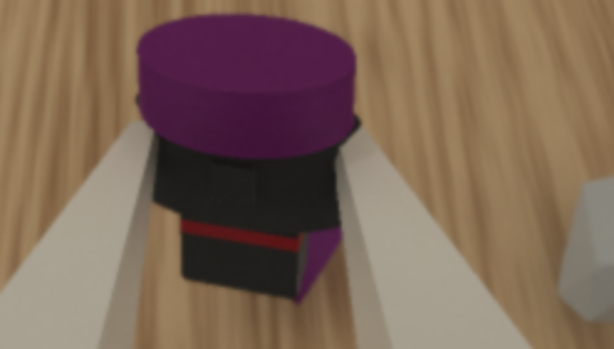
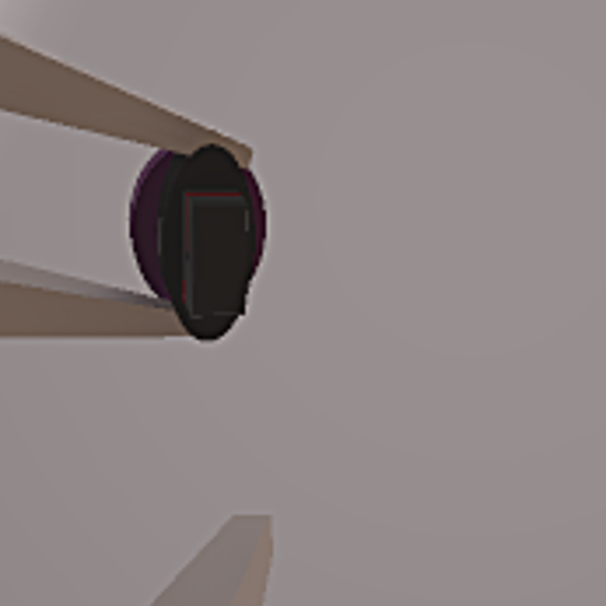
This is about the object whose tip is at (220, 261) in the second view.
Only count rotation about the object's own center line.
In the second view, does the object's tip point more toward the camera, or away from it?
toward
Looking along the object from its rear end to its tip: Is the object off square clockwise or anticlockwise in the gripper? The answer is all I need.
clockwise
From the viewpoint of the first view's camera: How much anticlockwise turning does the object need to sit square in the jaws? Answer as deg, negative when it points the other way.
14
